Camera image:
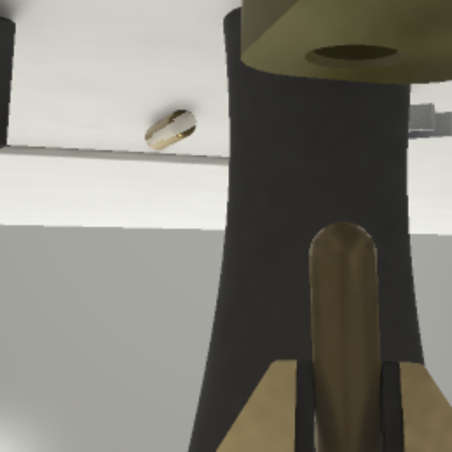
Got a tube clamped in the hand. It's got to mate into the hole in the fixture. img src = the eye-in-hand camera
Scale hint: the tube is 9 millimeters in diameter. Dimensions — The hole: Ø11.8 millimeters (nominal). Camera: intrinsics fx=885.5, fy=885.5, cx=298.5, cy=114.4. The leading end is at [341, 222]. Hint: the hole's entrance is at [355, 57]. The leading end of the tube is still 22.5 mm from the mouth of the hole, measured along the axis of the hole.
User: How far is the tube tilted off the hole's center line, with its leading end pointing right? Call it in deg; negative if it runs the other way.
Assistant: -2
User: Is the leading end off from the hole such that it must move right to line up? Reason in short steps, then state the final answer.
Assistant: Leading end at [341, 222], hole at [355, 57]
Gap along the axis ≈ 22.5 mm
Pushed straight in, it lands at [343, 58]
Its miss has a component of 11.8 px left
Scale that way ≈ 7.29 px/mm
Offset = 11.8 / 7.29 = 1.6 mm
Answer: Yes
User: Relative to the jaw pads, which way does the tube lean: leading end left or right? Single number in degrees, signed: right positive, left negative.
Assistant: -3
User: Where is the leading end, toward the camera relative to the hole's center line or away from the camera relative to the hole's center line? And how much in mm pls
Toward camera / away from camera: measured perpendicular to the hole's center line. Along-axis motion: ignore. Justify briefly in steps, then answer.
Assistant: Leading end at [341, 222], hole at [355, 57]
Gap along the axis ≈ 22.5 mm
Pushed straight in, it lands at [343, 58]
Its miss has a component of 1.1 px away from the camera
Scale that way ≈ 1.73 px/mm
Offset = 1.1 / 1.73 = 0.6 mm
Answer: Away, 0.6 mm
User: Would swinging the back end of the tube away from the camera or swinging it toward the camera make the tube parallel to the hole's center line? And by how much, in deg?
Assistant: Toward, 10°
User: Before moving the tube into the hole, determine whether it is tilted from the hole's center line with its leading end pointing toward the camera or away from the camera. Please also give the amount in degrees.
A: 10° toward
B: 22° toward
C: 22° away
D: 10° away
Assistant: A
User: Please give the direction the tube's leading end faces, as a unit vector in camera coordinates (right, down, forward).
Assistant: [-0.03, -1.00, 0.00]
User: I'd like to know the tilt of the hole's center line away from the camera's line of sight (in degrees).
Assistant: 76°
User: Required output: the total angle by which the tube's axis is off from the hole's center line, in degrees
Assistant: 10°
